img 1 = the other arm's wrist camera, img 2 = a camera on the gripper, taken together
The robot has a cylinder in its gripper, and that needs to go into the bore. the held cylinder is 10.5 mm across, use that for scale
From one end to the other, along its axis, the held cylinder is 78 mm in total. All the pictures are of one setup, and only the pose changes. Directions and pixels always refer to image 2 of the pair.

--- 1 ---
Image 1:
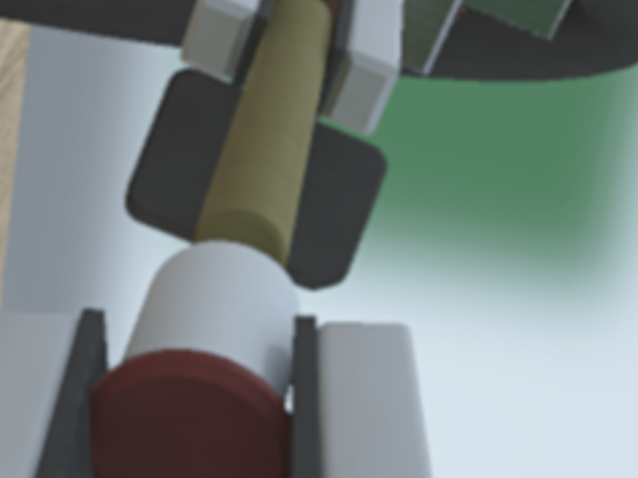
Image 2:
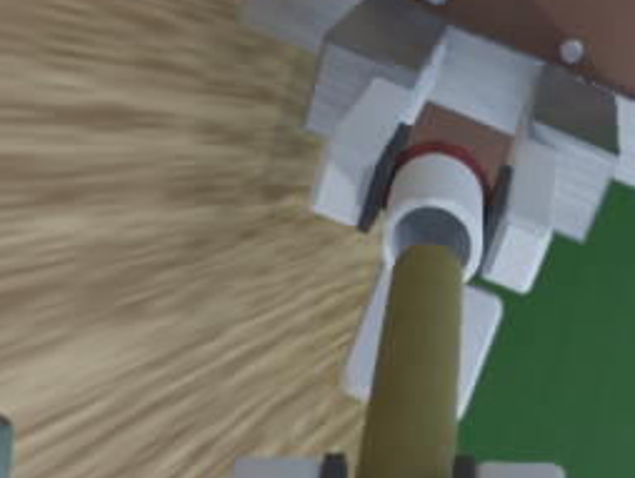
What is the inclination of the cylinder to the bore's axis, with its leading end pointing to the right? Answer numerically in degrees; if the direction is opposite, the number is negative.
0
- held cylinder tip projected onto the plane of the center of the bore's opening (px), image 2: (431, 246)
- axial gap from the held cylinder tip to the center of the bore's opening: 11 mm

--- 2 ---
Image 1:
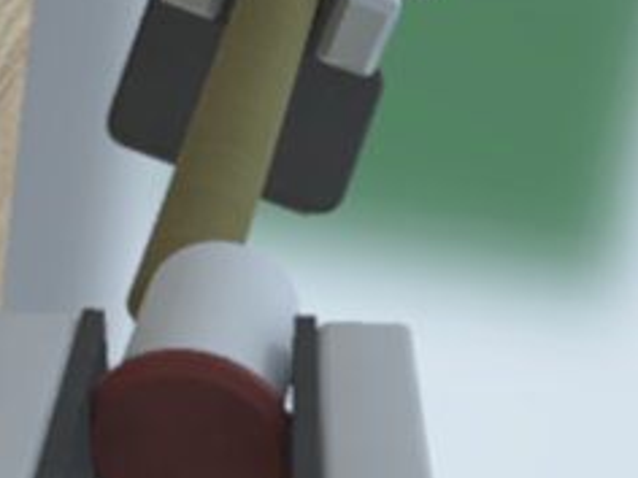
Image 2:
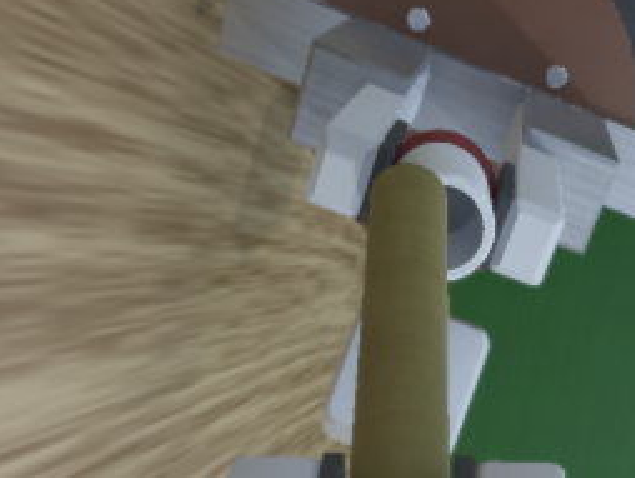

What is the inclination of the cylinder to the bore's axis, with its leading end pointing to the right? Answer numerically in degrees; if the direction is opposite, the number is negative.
1
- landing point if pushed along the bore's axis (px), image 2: (409, 189)
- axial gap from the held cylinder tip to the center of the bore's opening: 4 mm
